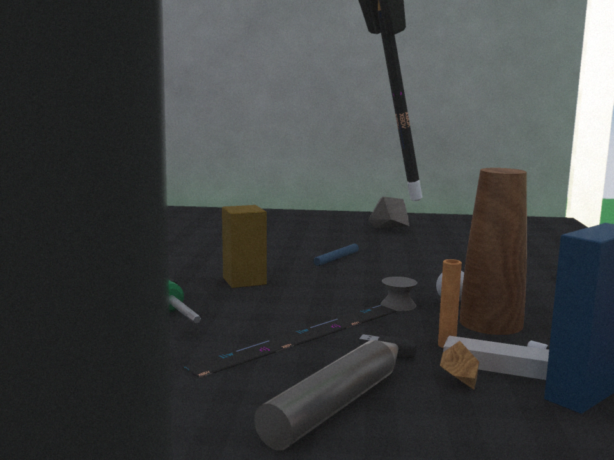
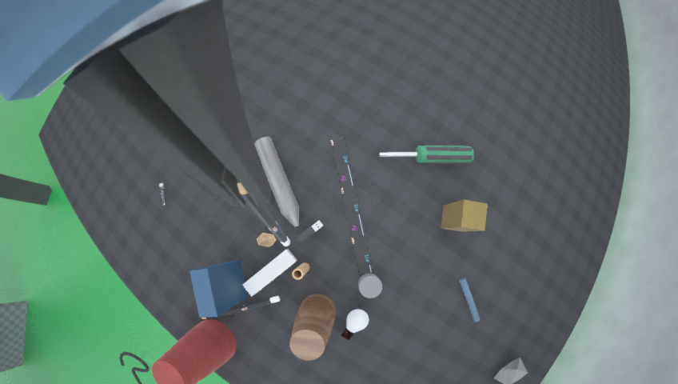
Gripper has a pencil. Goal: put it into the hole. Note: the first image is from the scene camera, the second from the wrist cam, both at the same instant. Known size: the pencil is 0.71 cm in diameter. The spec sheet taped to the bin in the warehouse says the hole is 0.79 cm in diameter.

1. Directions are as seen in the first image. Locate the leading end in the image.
(416, 199)
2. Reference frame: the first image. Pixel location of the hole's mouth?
(452, 261)
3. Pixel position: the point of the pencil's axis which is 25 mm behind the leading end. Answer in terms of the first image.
(409, 158)
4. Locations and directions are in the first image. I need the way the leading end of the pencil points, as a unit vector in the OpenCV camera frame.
[0.22, 0.91, 0.35]
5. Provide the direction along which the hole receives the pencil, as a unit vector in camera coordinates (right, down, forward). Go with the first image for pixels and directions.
[-0.01, 0.97, 0.22]
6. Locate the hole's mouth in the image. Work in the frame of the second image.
(297, 274)
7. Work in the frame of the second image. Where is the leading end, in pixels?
(286, 242)
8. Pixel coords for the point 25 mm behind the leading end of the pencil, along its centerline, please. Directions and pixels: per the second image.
(280, 234)
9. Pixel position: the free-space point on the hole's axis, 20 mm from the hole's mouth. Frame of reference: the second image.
(294, 277)
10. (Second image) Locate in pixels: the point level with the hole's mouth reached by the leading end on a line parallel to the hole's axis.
(294, 241)
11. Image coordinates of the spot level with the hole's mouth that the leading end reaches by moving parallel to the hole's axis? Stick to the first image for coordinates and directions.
(413, 269)
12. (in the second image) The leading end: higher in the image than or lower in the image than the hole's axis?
higher
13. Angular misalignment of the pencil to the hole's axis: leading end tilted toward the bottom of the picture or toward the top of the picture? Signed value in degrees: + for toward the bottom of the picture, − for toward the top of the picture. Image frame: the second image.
16
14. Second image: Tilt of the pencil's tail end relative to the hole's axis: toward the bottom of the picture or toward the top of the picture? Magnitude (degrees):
16° up
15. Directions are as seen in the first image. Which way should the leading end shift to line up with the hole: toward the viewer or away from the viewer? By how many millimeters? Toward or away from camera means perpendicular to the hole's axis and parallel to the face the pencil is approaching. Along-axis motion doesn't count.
24 mm away
